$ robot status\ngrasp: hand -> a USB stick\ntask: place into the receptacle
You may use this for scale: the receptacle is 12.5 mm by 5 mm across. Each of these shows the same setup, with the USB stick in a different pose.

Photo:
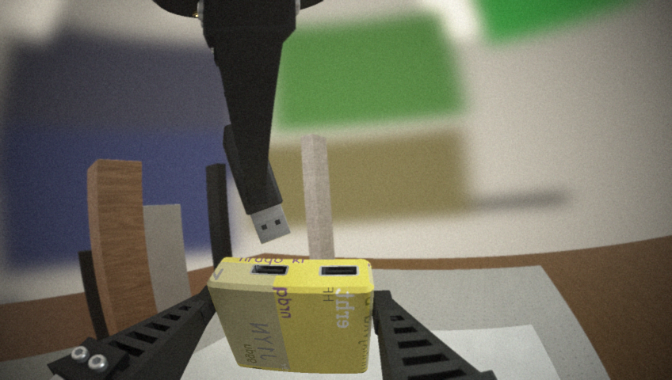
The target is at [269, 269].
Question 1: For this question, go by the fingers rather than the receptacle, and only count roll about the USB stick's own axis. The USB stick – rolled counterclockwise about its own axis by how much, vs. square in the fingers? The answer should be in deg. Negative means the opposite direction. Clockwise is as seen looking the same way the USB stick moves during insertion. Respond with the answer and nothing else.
1.7
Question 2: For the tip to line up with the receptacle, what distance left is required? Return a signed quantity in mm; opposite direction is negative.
4
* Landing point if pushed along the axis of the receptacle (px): [278, 255]
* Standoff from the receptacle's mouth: 8 mm

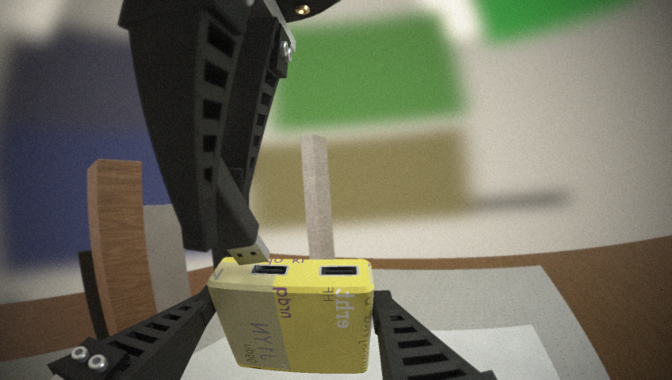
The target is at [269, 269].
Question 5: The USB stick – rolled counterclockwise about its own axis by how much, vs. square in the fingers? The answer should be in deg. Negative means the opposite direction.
-4.1
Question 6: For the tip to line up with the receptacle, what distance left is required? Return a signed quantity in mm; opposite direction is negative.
-5
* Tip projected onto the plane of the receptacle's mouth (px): [256, 269]
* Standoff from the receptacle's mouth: 5 mm

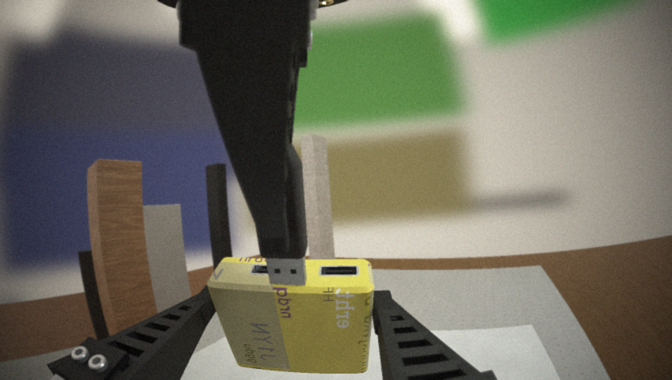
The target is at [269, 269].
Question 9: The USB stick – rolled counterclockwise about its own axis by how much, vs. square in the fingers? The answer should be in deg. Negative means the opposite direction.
-8.2
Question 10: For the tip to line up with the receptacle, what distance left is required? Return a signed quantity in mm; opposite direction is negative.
6
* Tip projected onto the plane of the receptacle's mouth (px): [288, 281]
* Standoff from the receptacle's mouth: 0 mm
